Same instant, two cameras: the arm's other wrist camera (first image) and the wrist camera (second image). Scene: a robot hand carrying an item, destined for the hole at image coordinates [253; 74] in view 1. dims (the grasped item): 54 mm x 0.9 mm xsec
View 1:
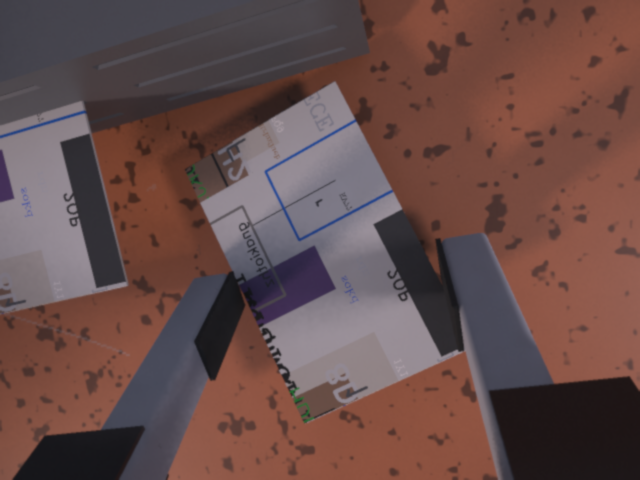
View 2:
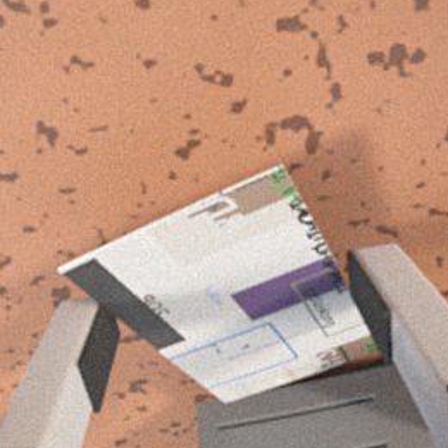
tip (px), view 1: (257, 126)
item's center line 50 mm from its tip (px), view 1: (330, 273)
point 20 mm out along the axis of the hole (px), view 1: (269, 141)
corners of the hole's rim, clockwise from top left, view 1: (171, 98), (339, 48), (340, 50), (173, 98)
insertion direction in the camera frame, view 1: [-0.23, -0.97, -0.04]
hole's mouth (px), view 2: (295, 413)
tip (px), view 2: (300, 377)
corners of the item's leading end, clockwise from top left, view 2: (228, 399), (374, 349), (375, 351), (229, 401)
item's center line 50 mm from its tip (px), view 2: (235, 303)
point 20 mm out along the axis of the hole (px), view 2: (289, 382)
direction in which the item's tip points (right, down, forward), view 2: [0.46, 0.49, 0.74]
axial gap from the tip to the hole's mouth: 13.8 mm
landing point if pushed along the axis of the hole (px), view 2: (303, 398)
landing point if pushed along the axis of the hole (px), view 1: (247, 82)
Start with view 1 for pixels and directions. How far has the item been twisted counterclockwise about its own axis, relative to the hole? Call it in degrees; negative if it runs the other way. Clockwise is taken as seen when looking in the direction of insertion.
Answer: 0
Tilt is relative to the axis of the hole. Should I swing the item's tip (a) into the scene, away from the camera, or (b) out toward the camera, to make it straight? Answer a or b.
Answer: b
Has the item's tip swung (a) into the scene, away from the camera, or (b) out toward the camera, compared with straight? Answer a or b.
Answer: a
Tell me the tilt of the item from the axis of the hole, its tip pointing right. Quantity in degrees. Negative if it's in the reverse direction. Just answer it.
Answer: -13
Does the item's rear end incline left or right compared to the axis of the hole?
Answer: right
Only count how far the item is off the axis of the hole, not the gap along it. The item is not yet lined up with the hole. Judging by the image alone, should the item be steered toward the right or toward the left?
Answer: Toward the right
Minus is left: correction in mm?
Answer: 2.3 mm
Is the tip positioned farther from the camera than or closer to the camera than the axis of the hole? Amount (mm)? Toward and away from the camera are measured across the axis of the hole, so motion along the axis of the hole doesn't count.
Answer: farther, 6.0 mm
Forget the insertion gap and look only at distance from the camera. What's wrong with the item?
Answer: Too far from the camera.
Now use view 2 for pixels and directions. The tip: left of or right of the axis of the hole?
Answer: right
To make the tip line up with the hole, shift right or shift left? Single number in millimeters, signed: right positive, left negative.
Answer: -3.7
